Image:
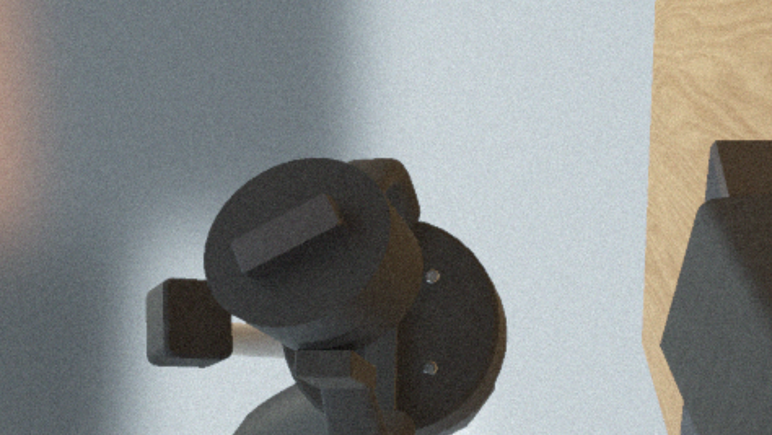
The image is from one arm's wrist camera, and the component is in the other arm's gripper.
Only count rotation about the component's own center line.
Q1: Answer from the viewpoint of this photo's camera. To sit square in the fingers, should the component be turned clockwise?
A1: Yes
